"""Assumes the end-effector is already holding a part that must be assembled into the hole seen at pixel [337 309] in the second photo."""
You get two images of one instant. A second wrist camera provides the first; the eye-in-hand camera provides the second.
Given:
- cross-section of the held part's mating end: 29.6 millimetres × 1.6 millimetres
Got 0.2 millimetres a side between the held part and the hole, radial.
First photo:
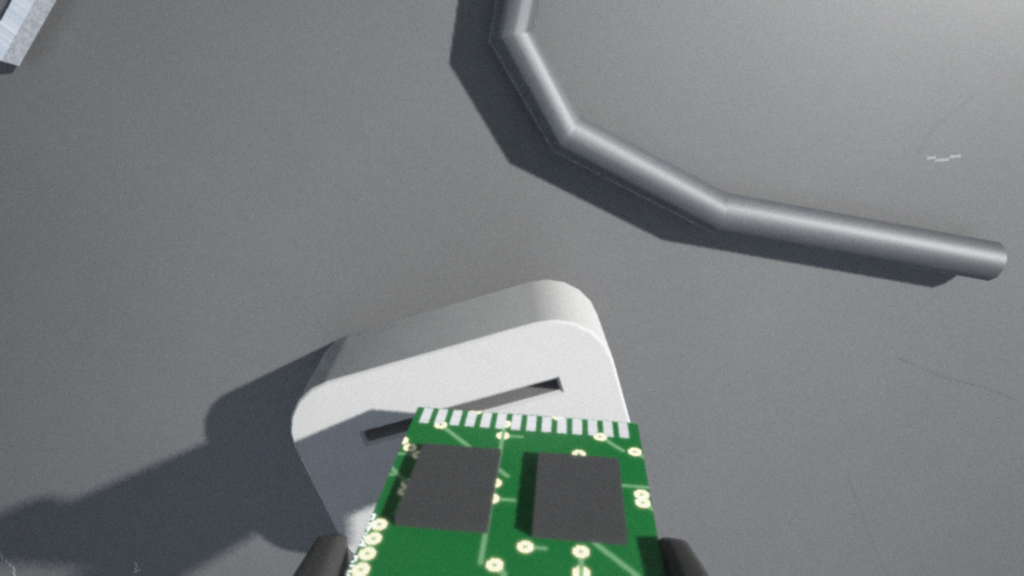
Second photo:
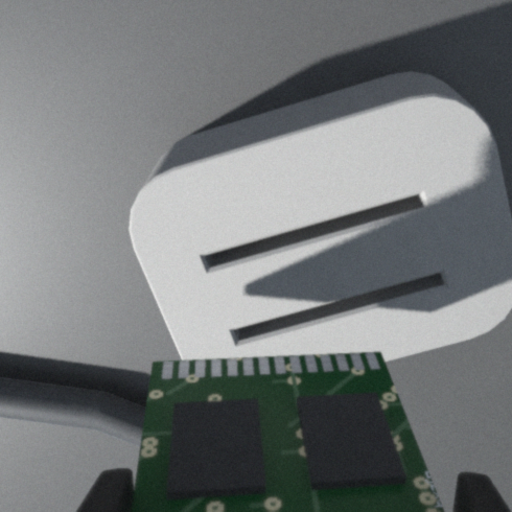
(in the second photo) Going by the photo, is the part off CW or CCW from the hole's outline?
It's off 19° CW.
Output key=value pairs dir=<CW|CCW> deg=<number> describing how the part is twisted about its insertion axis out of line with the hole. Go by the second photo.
dir=CW deg=19
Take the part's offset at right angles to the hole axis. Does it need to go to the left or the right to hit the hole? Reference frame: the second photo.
right
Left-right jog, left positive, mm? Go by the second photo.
-9.5 mm
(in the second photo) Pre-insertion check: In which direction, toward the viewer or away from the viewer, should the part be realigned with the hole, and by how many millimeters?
Toward the viewer, 3.1 mm
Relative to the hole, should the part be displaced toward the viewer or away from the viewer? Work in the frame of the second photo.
Toward the viewer
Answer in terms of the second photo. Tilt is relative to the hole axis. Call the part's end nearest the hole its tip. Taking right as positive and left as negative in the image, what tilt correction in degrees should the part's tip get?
6°
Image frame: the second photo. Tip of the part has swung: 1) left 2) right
1
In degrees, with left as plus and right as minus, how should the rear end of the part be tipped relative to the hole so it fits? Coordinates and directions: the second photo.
+6°
